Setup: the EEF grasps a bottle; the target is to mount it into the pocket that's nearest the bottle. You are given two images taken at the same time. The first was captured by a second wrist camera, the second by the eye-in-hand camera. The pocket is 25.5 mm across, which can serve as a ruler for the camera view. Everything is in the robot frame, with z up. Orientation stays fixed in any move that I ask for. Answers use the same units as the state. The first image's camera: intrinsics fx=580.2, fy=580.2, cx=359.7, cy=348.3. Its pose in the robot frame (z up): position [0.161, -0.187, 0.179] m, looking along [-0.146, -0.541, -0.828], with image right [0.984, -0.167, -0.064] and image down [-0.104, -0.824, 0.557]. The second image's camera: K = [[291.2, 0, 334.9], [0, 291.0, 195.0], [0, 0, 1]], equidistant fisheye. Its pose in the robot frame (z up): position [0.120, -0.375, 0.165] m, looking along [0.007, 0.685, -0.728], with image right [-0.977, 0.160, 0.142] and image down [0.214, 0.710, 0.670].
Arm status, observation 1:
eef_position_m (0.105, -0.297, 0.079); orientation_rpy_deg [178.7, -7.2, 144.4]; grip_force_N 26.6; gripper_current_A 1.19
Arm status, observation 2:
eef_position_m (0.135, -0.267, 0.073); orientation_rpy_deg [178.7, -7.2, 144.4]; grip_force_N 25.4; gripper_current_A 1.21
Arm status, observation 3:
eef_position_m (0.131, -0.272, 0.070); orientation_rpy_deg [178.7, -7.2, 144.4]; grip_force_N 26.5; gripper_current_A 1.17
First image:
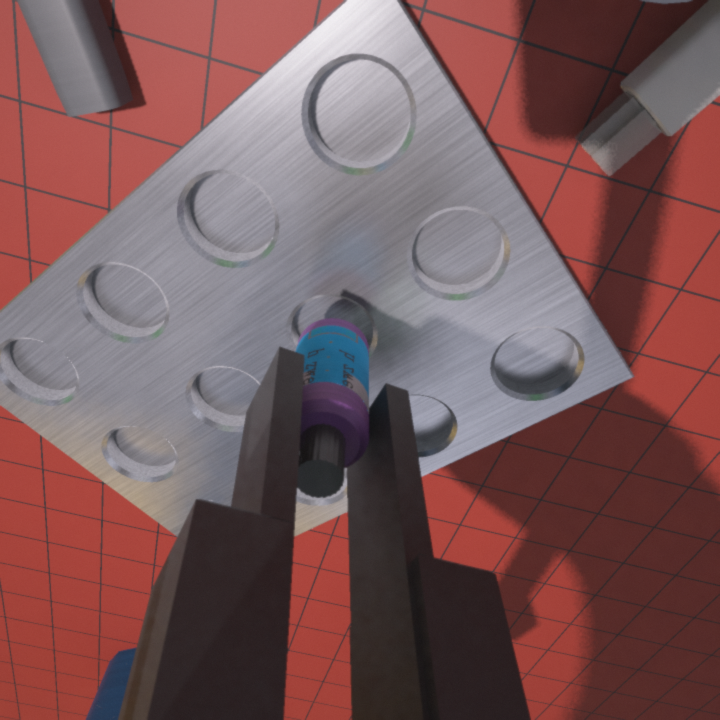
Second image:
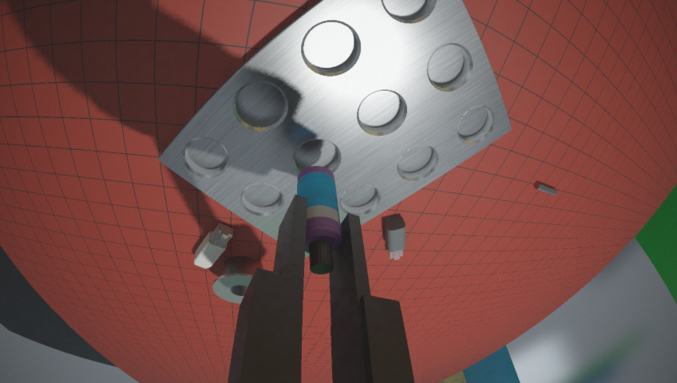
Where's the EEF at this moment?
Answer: (0.131, -0.272, 0.070)

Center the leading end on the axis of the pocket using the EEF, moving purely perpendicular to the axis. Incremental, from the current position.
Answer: (-0.002, -0.003, 0.000)

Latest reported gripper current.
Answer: 1.17 A

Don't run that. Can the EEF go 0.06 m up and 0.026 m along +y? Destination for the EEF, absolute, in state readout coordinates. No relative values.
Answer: (0.131, -0.246, 0.130)
